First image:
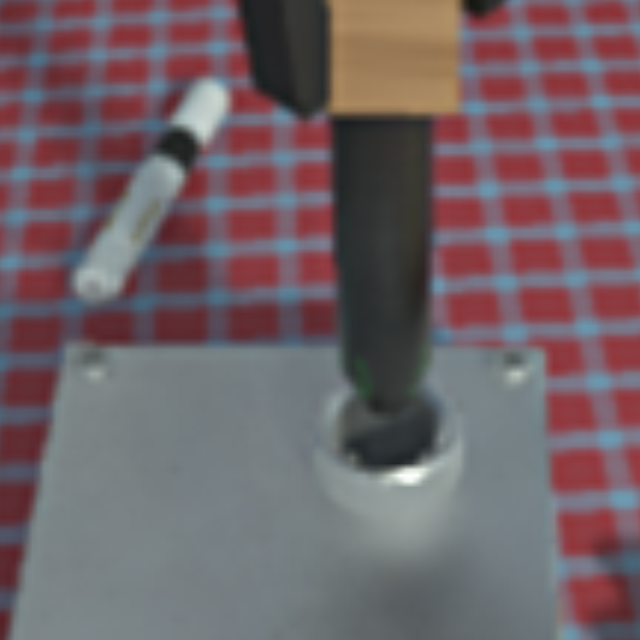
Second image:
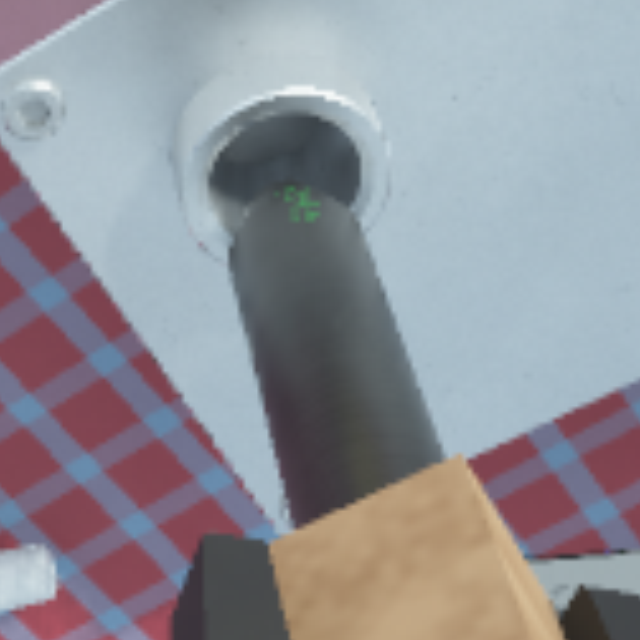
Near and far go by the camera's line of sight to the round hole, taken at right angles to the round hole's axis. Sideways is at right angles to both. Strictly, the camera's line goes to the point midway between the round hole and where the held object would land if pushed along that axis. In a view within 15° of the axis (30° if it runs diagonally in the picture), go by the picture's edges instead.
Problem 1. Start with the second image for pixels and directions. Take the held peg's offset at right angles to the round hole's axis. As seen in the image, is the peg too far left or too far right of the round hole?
Too far left
